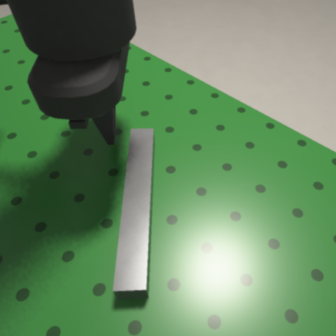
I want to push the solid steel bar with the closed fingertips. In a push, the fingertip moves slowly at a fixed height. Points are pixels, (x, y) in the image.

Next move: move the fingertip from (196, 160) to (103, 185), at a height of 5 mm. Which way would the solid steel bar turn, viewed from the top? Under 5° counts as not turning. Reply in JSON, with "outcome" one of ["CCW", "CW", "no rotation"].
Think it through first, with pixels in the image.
In the image, it goes mostly left.
The center of mass is at (138, 200).
The push's line passes above the center of mass.
Pushing left, above the center of mass, turns it counterclockwise.
Answer: {"outcome": "CCW"}
